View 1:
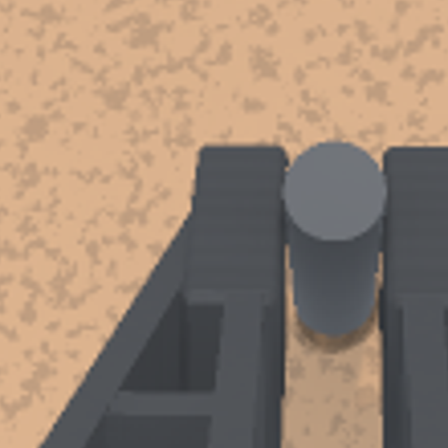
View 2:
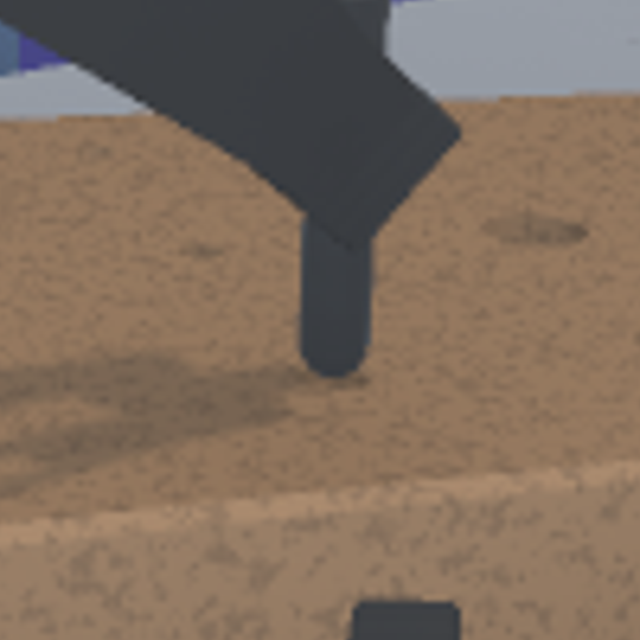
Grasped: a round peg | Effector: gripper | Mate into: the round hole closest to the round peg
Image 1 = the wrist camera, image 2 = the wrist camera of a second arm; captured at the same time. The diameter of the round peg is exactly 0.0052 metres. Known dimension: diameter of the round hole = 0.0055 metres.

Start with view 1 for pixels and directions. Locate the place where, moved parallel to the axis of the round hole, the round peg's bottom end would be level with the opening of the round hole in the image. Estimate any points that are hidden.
(335, 303)
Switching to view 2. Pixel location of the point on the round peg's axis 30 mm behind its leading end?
(349, 22)
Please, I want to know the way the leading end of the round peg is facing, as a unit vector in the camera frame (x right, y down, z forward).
[-0.07, 0.72, 0.70]
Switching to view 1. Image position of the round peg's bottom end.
(333, 301)
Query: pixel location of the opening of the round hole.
(334, 305)
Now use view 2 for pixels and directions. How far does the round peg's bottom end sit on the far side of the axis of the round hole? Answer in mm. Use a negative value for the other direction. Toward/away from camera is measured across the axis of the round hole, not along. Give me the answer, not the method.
0.1
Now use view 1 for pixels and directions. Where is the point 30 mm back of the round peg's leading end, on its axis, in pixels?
(334, 204)
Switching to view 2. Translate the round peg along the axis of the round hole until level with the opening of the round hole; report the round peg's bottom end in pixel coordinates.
(332, 373)
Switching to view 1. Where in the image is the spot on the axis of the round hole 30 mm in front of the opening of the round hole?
(177, 102)
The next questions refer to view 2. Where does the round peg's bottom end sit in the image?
(332, 369)
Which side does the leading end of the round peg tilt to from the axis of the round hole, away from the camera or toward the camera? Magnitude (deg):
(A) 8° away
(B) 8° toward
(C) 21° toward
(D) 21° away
D
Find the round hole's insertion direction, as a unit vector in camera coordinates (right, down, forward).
[-0.06, 0.91, 0.40]
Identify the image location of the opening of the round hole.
(330, 373)
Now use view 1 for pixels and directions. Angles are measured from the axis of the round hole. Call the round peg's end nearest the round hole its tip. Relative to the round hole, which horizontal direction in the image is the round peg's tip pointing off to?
Left
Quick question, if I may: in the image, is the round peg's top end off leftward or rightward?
It is off 16° rightward.
